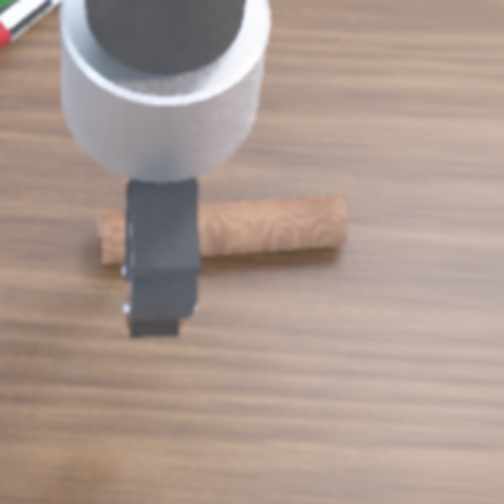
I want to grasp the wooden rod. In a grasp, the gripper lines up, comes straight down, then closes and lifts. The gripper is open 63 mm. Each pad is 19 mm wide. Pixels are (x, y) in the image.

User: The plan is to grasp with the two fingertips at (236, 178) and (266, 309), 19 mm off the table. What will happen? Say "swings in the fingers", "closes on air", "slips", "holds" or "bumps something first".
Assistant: slips
